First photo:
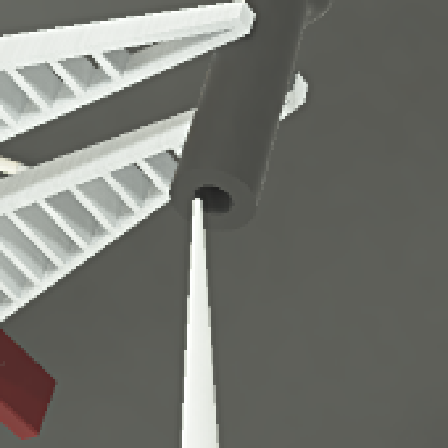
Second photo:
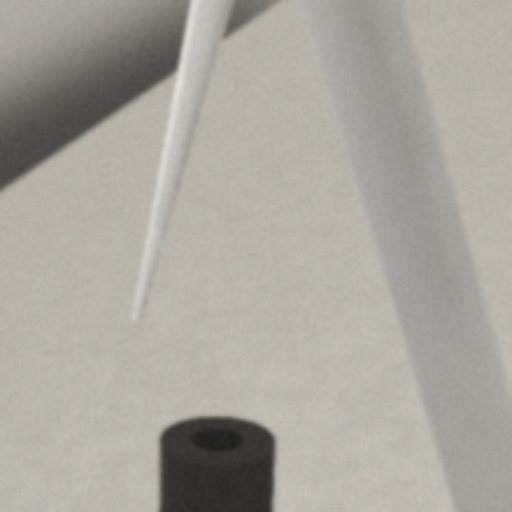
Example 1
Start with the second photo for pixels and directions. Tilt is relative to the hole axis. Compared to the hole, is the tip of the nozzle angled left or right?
Left.
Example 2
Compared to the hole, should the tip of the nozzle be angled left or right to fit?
Right.
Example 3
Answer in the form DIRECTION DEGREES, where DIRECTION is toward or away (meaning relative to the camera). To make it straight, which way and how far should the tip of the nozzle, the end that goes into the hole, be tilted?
away 7
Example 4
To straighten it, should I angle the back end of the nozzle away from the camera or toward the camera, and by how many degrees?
Toward the camera, 7 degrees
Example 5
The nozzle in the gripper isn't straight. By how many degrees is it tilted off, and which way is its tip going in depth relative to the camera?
7°, tip toward the camera
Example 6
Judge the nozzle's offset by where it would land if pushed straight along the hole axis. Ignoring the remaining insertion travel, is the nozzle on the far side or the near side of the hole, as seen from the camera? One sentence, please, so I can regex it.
It is on the far side.
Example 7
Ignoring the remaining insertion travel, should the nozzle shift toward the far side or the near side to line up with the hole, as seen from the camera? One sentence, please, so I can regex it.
It should shift toward the near side.
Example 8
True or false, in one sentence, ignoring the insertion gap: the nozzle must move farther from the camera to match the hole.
False, it must not move farther from the camera.
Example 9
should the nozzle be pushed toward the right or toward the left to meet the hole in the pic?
toward the right
